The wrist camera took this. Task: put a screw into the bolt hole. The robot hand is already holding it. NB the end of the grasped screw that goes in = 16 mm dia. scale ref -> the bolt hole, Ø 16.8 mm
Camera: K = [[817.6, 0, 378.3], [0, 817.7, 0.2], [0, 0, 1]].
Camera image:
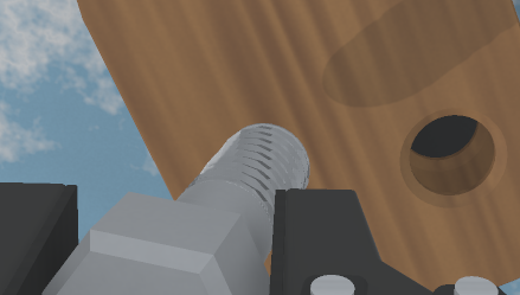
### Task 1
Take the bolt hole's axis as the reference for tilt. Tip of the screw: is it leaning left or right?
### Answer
Right.

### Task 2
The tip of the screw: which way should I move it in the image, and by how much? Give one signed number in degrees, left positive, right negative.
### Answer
13°

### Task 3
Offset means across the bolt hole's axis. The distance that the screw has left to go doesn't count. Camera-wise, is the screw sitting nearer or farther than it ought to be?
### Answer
nearer

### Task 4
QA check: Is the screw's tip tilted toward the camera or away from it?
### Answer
The tip is tilted 5° away from the camera.

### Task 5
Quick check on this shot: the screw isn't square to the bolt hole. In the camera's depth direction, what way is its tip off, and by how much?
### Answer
Away from the camera, 5°

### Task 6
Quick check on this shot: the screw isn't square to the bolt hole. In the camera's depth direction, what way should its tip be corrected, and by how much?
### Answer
Toward the camera, 5°

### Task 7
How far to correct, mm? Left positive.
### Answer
-33.5 mm

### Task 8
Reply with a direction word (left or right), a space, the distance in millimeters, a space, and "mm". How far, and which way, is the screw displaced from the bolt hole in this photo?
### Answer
left 33.5 mm

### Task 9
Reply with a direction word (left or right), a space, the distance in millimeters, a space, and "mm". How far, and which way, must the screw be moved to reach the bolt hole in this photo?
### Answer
right 33.5 mm
